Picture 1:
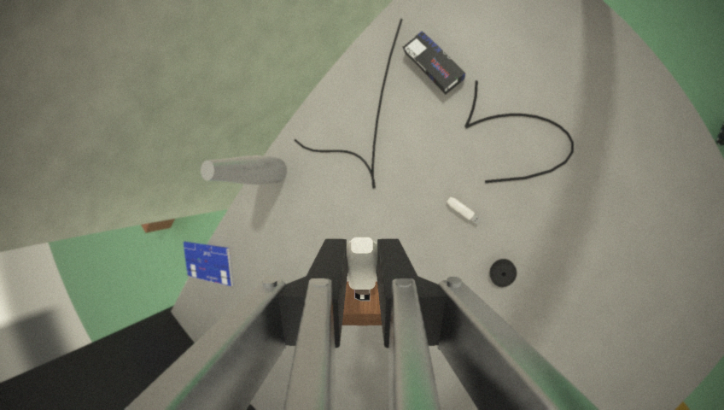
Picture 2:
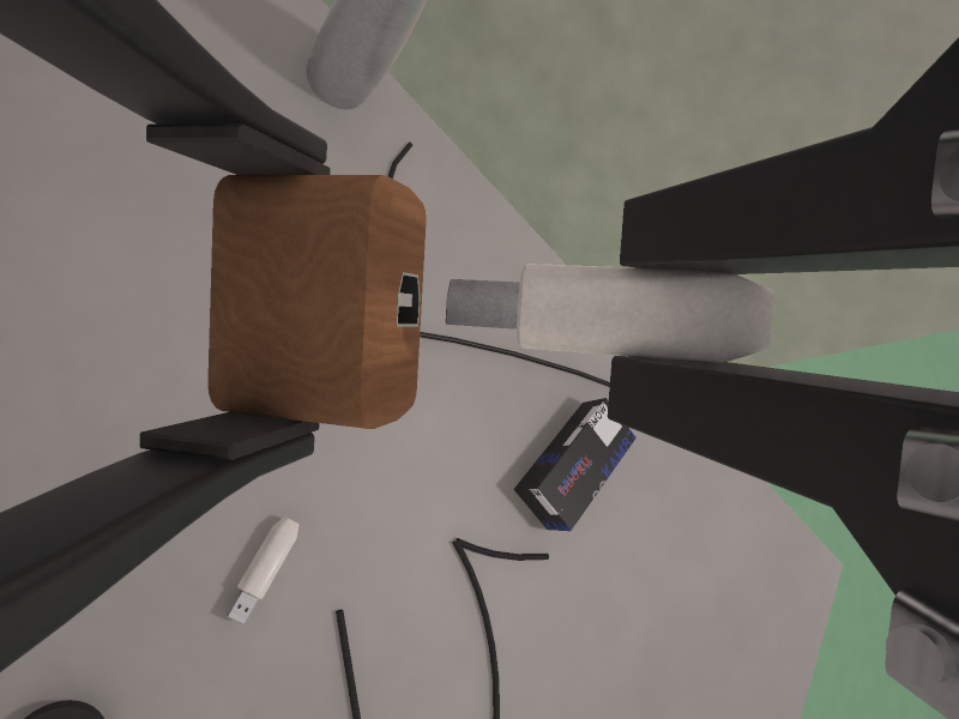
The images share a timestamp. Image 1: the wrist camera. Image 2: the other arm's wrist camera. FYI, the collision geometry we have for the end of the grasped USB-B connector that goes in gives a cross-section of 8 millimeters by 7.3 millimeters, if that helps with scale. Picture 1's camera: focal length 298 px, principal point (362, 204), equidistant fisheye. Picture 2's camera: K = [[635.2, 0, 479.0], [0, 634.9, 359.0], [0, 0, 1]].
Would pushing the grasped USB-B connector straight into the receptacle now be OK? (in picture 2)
Yes. It's lined up and straight, so slide it straight in.
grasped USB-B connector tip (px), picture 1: (362, 288)
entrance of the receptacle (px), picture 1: (362, 293)
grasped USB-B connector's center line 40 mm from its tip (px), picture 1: (361, 254)
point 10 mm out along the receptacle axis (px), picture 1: (362, 286)
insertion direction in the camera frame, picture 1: [0.00, 0.60, 0.80]
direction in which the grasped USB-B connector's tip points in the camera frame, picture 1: [0.00, 0.60, 0.80]
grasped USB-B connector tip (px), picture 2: (454, 302)
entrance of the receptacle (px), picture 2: (409, 300)
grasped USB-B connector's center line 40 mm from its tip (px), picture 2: (710, 316)
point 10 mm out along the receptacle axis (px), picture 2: (465, 303)
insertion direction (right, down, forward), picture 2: [-0.96, -0.08, 0.27]
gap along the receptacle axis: 8.0 mm
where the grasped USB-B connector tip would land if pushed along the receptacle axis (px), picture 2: (409, 299)
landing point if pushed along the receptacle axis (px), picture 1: (362, 293)
